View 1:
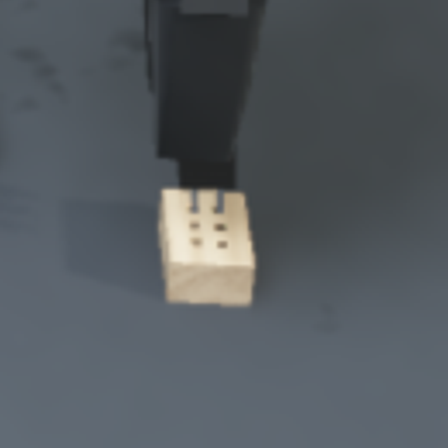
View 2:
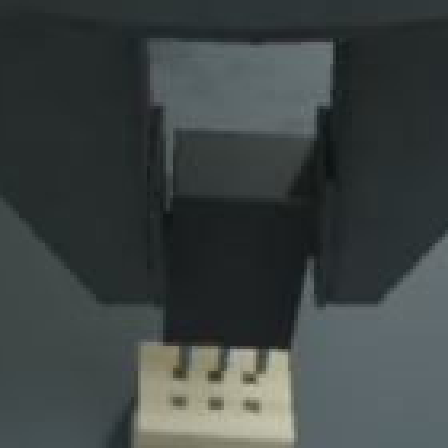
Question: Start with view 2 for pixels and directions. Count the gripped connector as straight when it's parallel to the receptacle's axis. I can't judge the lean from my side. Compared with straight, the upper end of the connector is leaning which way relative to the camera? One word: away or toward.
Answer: toward
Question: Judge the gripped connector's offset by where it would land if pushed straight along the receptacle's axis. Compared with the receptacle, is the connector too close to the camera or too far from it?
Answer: Too close
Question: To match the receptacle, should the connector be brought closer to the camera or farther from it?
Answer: Farther
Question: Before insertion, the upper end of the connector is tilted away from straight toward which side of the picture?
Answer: Left
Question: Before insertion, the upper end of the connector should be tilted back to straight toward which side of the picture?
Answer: Right
